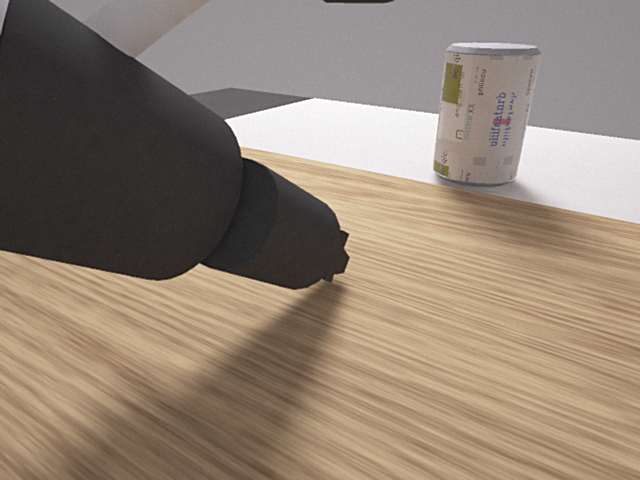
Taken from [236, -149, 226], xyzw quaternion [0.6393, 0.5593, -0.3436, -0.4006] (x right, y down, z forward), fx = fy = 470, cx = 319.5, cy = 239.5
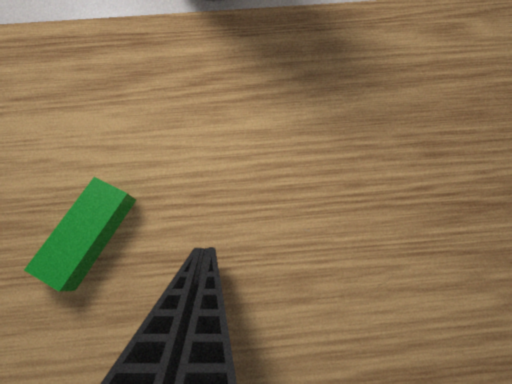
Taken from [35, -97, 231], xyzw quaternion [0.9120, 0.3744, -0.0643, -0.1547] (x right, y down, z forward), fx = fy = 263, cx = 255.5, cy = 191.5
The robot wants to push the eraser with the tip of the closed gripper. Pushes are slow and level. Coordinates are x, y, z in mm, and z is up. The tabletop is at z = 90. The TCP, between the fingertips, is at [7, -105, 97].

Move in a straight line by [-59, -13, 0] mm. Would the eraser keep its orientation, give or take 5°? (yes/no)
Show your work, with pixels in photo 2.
The push goes from [205, 253] to [114, 192].
In photo 2, it goes mostly left.
The center of mass is at [85, 231].
The push's line passes above the center of mass.
Pushing left, above the center of mass, turns it counterclockwise.
Answer: no
